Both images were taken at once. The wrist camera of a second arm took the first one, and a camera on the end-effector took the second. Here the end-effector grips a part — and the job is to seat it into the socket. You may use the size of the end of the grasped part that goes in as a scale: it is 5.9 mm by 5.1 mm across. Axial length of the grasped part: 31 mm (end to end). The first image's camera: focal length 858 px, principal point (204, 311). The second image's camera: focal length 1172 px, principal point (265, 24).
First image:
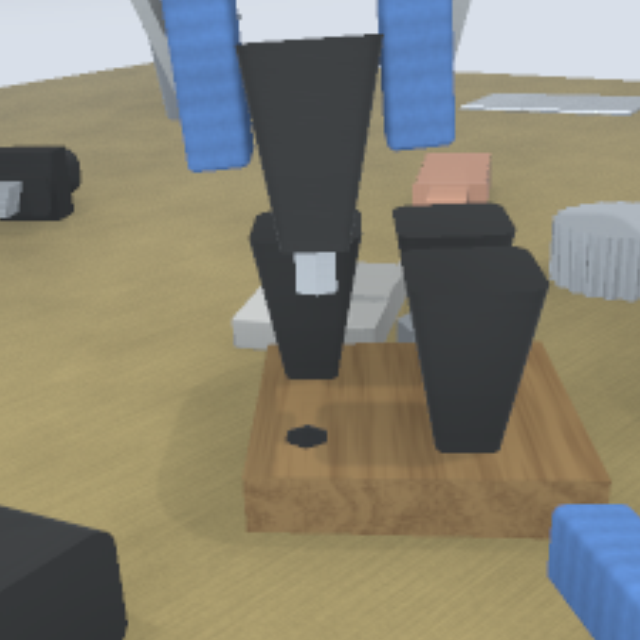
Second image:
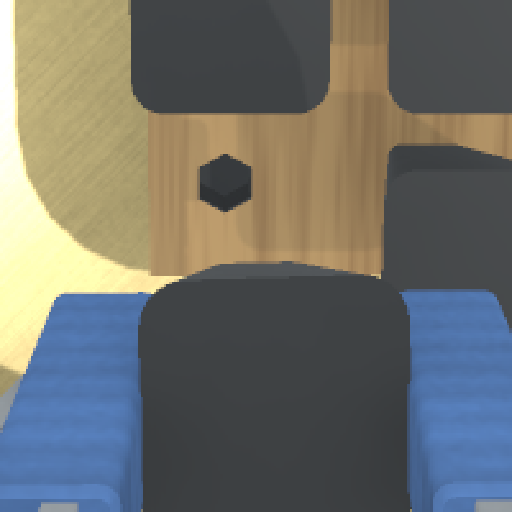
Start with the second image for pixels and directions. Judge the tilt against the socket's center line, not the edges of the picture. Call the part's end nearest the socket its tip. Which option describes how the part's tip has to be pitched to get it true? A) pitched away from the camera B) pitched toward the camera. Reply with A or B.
B

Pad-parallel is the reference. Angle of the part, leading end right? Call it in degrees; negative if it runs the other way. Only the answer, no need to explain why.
-3

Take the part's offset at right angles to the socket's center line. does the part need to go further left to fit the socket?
yes

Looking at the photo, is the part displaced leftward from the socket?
No

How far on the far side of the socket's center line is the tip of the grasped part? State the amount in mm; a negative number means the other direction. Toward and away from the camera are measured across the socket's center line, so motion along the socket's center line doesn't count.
+4

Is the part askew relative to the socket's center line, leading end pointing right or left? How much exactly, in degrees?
Left, 1 degree
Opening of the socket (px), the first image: (306, 436)
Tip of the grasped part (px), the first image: (316, 290)
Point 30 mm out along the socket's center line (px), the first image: (297, 236)
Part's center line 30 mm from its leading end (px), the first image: (309, 47)
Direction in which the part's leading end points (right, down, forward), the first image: [0.06, 0.97, 0.24]
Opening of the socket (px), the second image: (225, 183)
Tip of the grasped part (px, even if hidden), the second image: (255, 297)
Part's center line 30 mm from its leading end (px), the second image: (275, 412)
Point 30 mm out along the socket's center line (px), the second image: (230, 288)
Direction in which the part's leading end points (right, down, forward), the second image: [-0.05, -0.01, 1.00]
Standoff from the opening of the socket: 24 mm
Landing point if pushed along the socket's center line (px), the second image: (246, 213)
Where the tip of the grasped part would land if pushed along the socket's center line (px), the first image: (322, 449)
